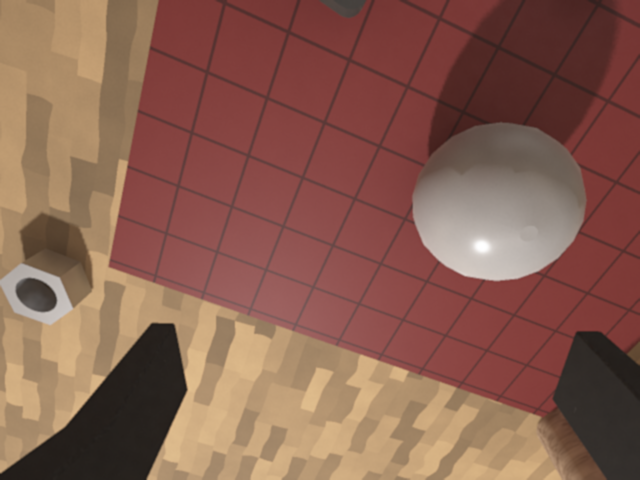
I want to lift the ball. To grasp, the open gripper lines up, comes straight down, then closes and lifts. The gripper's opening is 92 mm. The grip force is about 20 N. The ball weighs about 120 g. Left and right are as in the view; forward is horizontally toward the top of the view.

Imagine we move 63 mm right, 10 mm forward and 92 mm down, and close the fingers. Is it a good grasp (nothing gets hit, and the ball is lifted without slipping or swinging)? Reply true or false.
true

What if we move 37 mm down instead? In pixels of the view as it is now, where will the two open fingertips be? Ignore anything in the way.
(222, 282) and (500, 286)
